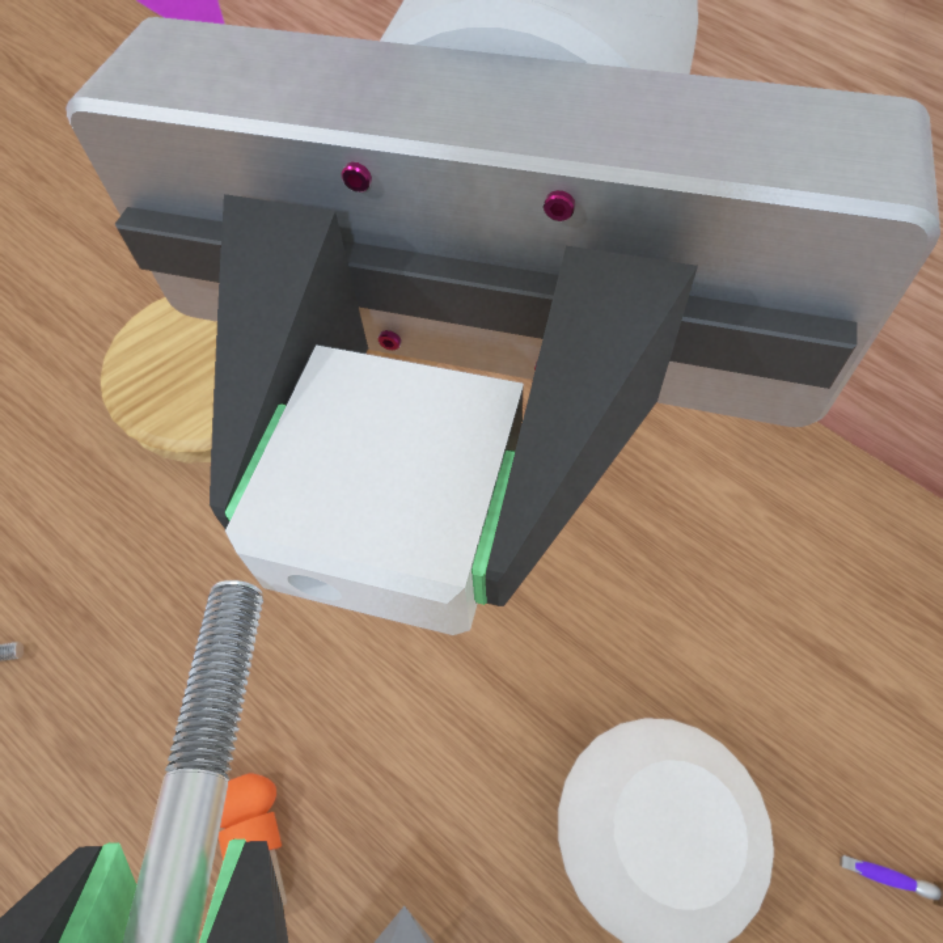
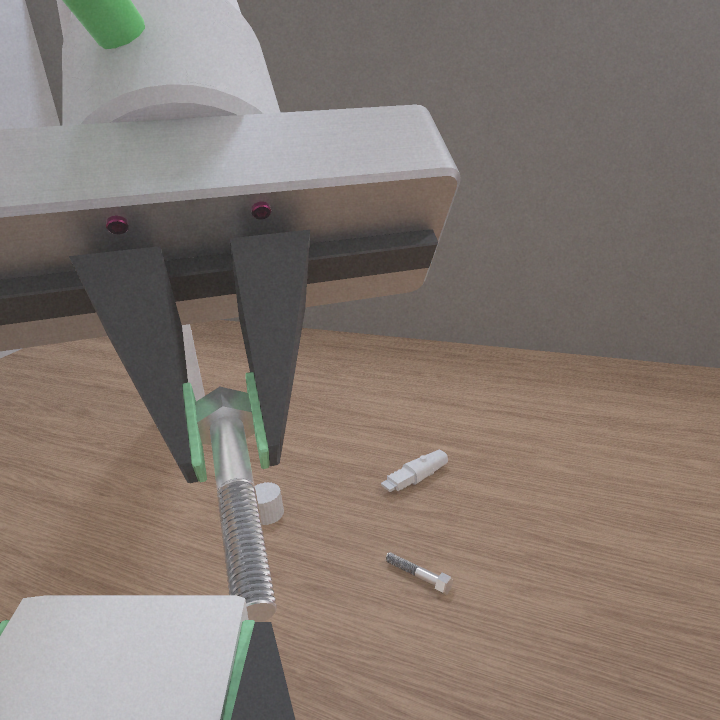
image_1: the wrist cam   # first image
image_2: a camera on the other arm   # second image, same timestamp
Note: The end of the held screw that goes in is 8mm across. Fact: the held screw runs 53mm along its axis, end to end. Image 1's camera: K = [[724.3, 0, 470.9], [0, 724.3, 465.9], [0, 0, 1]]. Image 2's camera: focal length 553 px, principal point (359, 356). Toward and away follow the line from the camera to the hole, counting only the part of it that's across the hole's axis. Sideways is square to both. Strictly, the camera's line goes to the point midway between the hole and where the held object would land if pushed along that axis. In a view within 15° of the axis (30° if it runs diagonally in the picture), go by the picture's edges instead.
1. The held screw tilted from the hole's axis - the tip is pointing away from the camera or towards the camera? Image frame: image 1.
Away
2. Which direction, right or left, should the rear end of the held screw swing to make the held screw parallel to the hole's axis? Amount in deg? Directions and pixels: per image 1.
Left, 11 degrees
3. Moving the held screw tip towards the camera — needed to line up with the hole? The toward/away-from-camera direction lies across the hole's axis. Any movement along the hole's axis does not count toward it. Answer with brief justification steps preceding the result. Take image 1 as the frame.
Image 1: tip at (237, 593), hole at (314, 587)
Image 2: tip at (255, 614), hole at (180, 622)
Let g be the gap along the axis, d the offset away from image 1's camera, and s the offset to the right in image 1
s ≈ -10.0 mm
In image 1 it looks 4.6 mm out along the axis: 0.96 g + 0.29 d + 0.01 s = 4.6
In image 2 it looks 11.8 mm across the axis (right is positive): 0.68 d - 0.74 s = 11.8
Solving: g = 2.9 mm, d = 6.5 mm
Answer: Yes
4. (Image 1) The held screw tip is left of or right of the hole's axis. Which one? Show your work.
Tip at (237, 593), hole at (314, 587)
Gap along the axis ≈ 3.0 mm
Pushed straight in, it lands at (245, 575)
Its miss has a component of 68.2 px left
Scale that way ≈ 6.85 px/mm
Offset = 68.2 / 6.85 = 10.0 mm
Answer: Left
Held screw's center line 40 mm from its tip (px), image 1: (169, 900)
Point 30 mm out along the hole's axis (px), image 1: (226, 806)
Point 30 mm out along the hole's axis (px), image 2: (220, 494)
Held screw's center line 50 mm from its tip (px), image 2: (224, 415)
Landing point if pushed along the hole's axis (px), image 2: (252, 630)
